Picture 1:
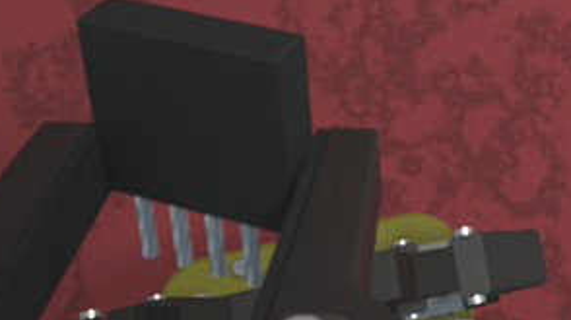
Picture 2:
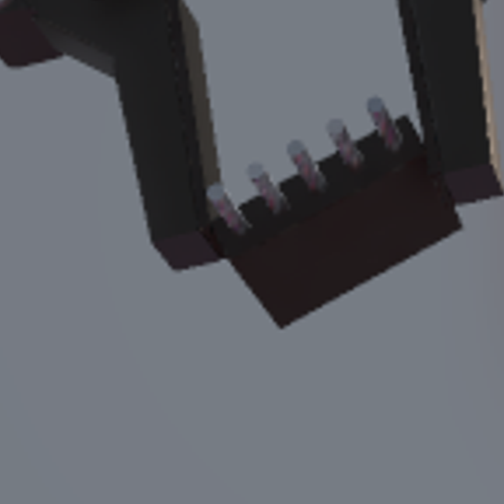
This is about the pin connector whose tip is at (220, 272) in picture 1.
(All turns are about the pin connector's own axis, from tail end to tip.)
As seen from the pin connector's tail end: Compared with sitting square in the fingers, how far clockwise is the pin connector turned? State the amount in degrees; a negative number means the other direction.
17
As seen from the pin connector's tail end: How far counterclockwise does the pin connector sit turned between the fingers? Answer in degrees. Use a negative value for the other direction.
-17
